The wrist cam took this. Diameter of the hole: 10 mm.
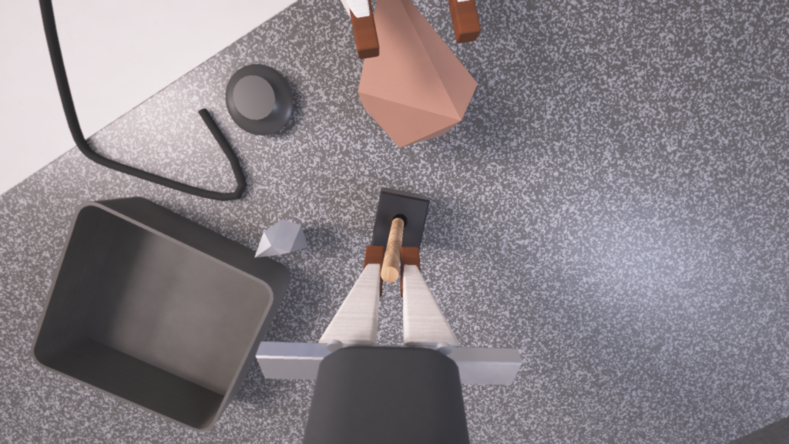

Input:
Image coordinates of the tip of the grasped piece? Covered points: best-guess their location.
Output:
[397, 223]
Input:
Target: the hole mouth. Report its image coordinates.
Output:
[399, 221]
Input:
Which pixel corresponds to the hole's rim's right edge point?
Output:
[407, 221]
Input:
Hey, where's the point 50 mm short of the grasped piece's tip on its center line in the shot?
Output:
[392, 254]
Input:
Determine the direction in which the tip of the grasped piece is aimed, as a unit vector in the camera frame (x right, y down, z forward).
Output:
[0.06, -0.31, 0.95]
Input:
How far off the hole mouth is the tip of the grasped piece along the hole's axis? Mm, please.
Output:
Hard to tell from nearly end-on: roughly 0 to 7 mm. A side view would settle it.
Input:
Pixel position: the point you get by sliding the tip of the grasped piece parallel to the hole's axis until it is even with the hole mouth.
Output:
[397, 222]
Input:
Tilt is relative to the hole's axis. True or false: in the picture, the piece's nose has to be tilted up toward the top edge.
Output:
False
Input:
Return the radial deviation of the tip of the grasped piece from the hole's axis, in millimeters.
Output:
2 mm
